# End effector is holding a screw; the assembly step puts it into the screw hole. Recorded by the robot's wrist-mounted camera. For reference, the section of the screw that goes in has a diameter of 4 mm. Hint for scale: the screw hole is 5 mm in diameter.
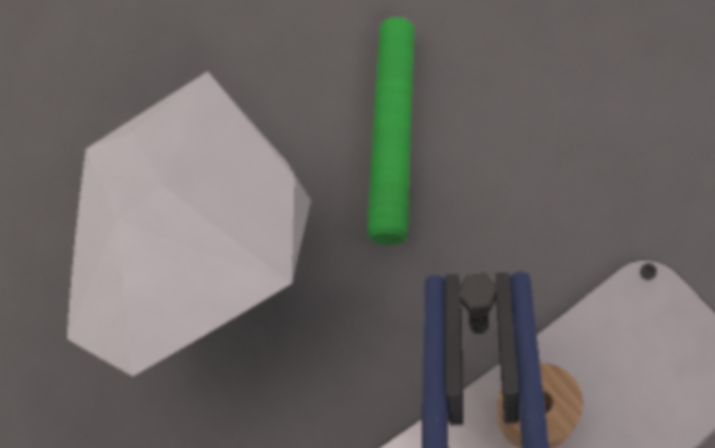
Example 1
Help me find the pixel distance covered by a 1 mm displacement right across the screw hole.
5.2
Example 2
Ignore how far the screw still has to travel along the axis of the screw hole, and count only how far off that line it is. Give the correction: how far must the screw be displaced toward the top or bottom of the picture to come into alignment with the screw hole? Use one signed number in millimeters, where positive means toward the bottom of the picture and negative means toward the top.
+15.9 mm
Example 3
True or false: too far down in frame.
False
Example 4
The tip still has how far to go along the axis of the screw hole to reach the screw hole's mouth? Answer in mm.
Can't tell exactly from nearly end-on: probably 0 to 14 mm. A look from the side would settle it.
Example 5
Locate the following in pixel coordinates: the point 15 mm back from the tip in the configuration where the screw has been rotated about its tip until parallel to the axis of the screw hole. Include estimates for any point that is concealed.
[478, 303]
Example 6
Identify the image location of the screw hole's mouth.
[540, 402]
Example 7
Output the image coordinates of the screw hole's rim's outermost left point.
[527, 402]
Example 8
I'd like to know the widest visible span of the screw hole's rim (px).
26 px
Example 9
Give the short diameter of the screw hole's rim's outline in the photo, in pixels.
24 px
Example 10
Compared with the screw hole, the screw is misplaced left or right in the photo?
Left
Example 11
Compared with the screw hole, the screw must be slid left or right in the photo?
Right
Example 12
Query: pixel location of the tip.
[479, 325]
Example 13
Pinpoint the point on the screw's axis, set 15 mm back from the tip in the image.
[478, 303]
